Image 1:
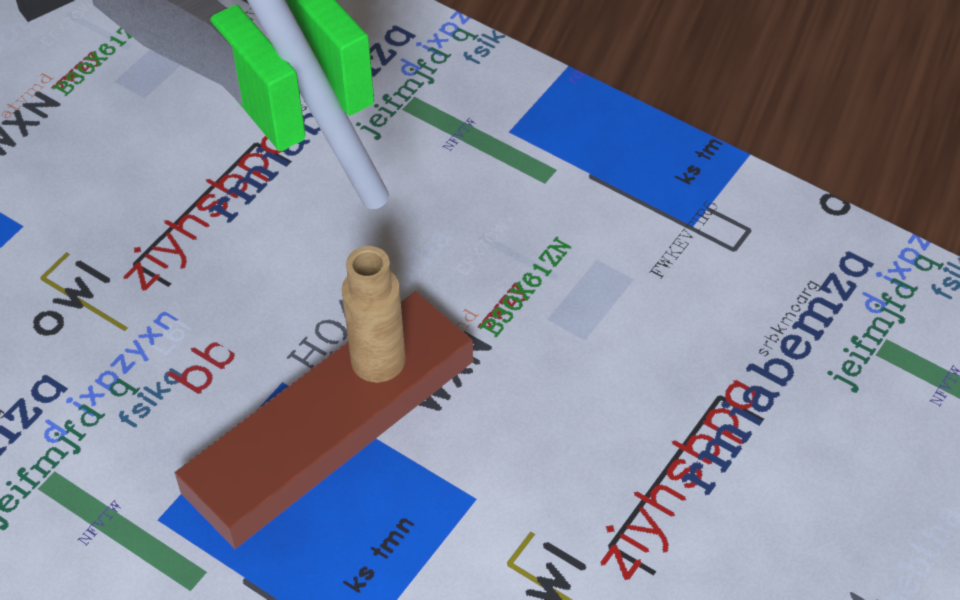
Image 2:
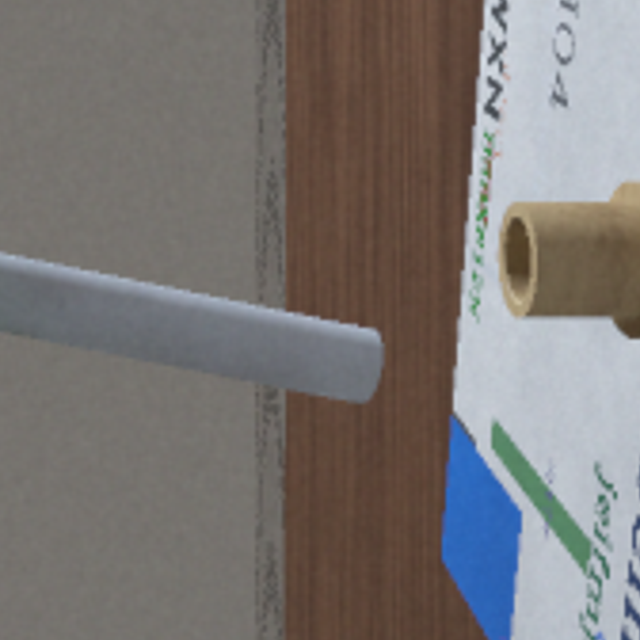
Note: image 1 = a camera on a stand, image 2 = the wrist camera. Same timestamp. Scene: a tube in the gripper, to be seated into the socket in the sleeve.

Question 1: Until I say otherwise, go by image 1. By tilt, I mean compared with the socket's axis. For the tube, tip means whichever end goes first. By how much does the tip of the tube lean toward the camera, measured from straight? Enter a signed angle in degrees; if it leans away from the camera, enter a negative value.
-7°

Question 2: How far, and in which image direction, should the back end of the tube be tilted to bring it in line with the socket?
13° to the right

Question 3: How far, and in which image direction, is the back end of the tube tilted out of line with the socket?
13° to the left

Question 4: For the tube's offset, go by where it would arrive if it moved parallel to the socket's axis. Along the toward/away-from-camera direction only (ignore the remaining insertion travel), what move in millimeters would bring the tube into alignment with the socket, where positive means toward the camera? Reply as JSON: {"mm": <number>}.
{"mm": 9.7}

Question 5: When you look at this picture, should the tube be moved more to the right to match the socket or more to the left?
left
